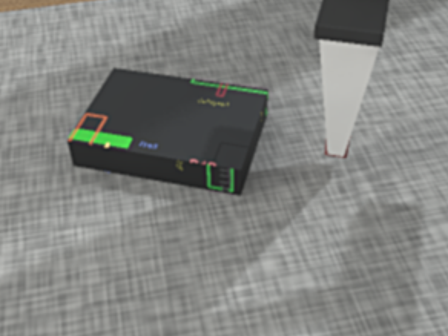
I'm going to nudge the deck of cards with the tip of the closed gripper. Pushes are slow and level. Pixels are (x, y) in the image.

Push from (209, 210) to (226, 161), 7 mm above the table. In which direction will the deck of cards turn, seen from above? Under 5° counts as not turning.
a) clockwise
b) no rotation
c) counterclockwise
c
